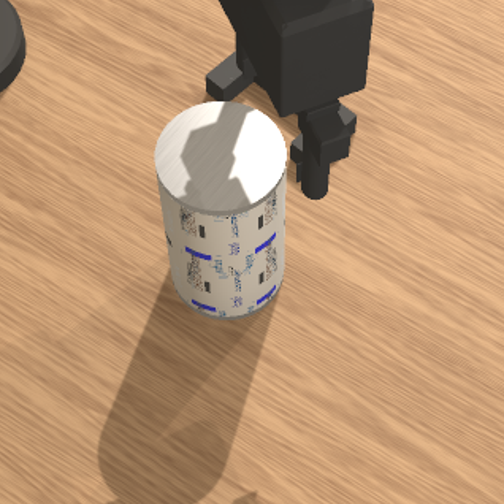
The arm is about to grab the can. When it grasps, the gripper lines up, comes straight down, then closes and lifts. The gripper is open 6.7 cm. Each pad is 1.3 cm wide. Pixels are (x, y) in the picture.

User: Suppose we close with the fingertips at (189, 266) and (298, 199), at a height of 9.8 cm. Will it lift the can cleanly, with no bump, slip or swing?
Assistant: No.
